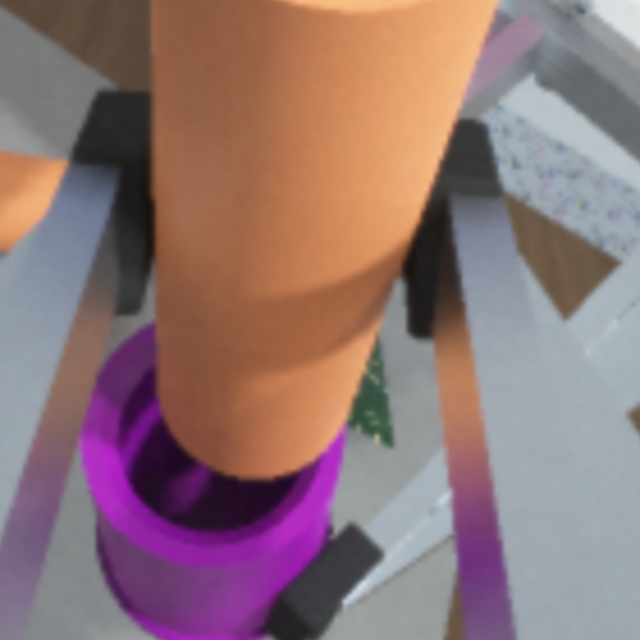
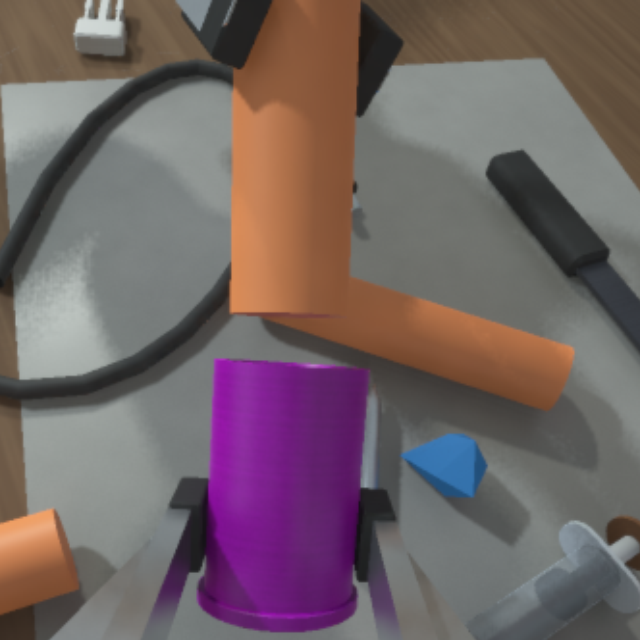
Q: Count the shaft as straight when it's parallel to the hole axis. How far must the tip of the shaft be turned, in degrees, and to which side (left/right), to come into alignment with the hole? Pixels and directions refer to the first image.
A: 2 degrees, right
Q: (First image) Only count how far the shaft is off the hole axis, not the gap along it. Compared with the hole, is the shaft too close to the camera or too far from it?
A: Too far
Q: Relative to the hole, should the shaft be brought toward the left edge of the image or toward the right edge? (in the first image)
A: It should be brought toward the left edge.
